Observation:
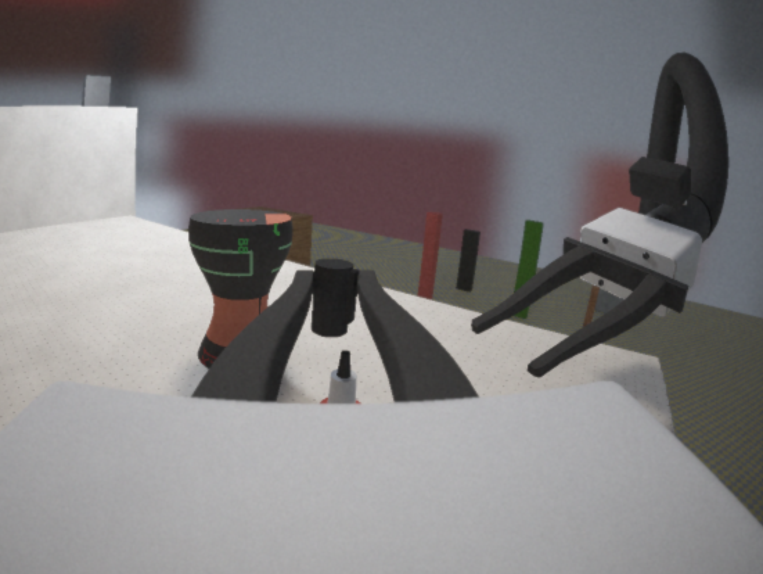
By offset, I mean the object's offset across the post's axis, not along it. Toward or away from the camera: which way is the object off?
Away from the camera
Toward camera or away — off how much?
8 mm away from the camera.
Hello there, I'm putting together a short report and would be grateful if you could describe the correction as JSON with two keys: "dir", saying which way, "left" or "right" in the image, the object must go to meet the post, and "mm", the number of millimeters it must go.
{"dir": "right", "mm": 7}
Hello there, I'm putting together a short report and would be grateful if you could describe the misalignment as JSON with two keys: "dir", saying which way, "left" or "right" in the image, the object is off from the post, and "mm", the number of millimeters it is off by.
{"dir": "left", "mm": 7}
